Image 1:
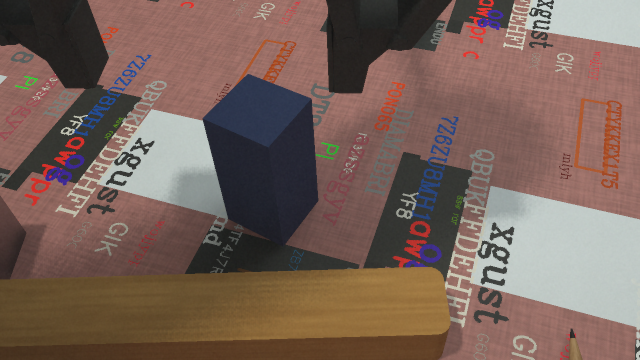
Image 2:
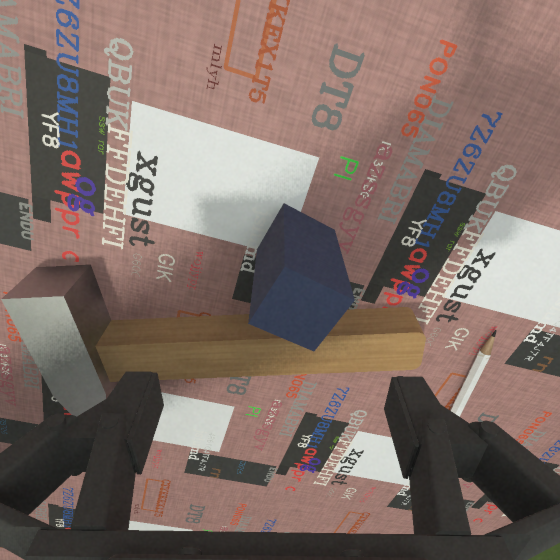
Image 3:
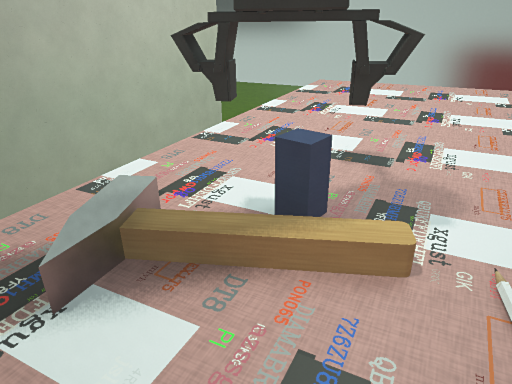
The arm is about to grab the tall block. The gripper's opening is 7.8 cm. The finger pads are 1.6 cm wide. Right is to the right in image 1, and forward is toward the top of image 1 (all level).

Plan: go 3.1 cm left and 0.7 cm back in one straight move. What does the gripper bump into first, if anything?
Nothing
